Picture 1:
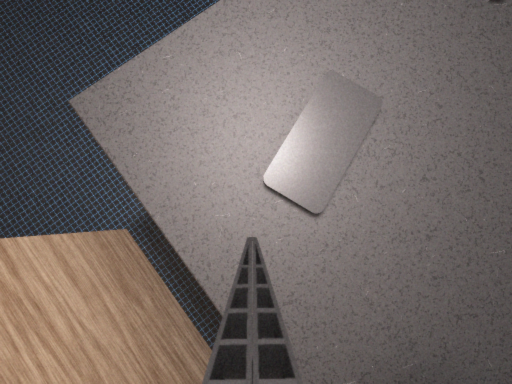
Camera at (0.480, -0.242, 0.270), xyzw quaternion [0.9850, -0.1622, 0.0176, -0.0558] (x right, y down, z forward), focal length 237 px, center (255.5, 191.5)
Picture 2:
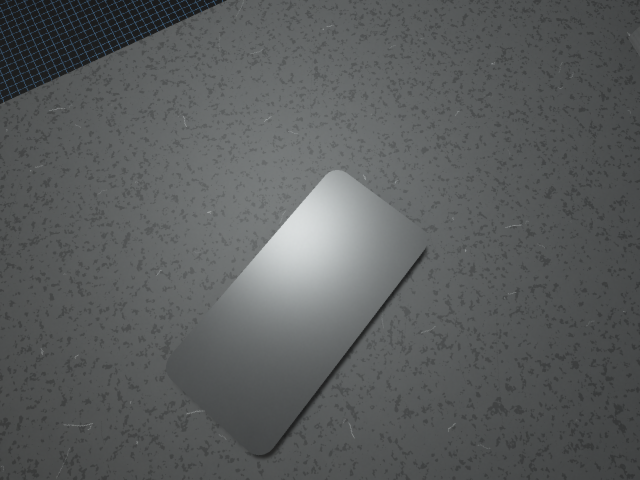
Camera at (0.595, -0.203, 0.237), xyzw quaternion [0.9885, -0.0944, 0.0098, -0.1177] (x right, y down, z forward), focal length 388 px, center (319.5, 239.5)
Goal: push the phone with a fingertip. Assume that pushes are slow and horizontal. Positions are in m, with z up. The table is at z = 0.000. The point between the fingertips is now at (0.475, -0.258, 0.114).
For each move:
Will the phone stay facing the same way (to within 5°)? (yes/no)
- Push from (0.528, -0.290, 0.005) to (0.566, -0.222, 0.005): yes
